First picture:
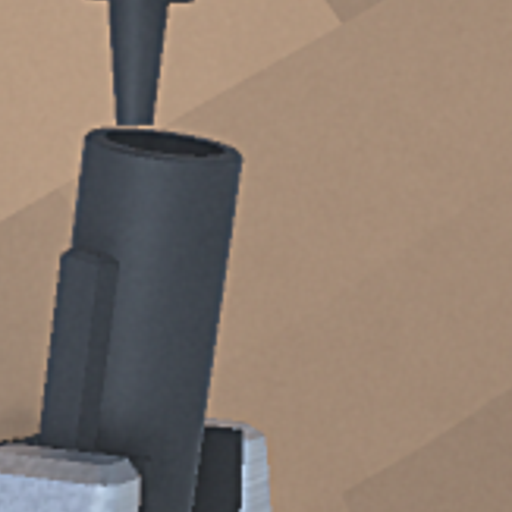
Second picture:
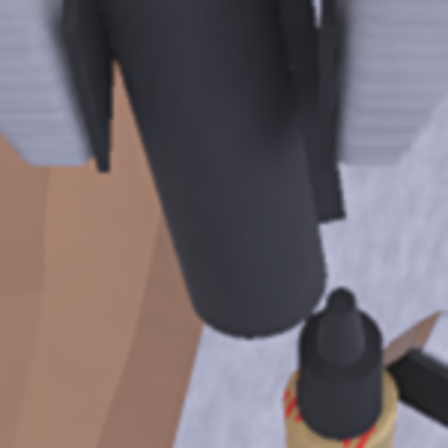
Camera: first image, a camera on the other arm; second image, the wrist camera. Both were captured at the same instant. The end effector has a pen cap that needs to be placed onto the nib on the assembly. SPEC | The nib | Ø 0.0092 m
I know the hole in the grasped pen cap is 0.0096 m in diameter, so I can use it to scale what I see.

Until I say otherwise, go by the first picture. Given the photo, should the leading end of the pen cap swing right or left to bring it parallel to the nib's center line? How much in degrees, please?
left, 6°
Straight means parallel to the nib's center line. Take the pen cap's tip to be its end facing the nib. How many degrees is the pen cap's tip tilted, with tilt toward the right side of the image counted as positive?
6°
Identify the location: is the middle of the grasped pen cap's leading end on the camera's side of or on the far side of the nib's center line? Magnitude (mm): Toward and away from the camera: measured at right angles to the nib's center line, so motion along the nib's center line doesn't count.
far side, 7.1 mm
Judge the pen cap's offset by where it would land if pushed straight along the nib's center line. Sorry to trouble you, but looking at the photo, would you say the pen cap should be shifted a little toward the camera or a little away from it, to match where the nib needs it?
toward
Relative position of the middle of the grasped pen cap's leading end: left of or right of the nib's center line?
right
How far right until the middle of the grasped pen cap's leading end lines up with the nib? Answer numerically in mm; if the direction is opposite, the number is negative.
-2.3
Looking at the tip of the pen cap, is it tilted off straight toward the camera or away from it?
Toward
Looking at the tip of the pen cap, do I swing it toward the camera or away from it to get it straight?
Away
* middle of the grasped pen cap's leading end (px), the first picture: (164, 142)
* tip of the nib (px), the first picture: (134, 125)
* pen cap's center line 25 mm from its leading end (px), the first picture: (124, 441)
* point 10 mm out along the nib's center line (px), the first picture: (130, 259)
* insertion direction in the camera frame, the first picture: [0.04, -1.00, -0.06]
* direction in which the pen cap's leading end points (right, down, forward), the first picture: [0.14, -0.97, -0.22]
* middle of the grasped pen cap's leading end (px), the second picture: (258, 282)
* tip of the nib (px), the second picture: (341, 301)
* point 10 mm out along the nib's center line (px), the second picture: (341, 248)
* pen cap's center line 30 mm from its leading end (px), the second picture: (199, 39)
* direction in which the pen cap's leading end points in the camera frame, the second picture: [0.12, 0.47, 0.88]
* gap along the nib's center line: 1.2 mm
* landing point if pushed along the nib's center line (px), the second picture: (258, 288)
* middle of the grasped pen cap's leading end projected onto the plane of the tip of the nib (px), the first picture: (165, 127)
